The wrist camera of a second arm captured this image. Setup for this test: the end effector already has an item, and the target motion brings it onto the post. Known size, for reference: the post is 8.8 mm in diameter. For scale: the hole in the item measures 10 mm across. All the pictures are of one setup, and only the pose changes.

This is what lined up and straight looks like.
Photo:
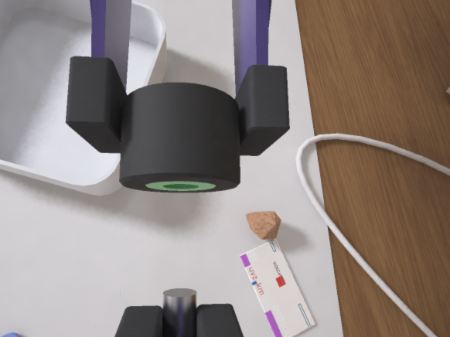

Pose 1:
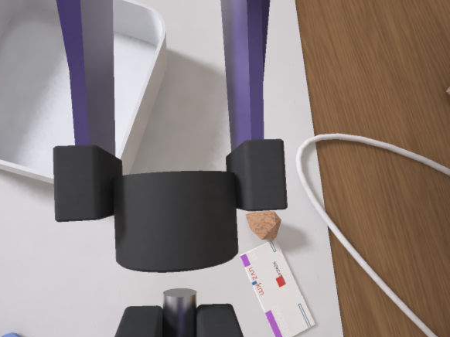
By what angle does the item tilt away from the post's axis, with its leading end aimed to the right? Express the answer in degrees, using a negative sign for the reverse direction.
3
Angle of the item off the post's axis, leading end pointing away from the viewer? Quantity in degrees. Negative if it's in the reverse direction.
6
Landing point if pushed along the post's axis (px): x=178, y=290
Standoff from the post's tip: 0.9 cm

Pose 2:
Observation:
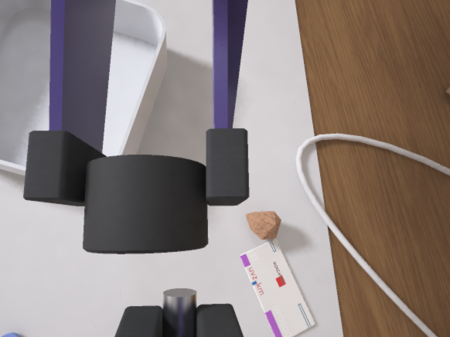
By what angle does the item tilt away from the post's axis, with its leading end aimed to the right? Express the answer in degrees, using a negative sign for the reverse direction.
1
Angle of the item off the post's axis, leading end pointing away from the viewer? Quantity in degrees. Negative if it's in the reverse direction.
-1
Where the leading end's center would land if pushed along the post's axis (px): x=147, y=291
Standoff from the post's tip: 1.1 cm
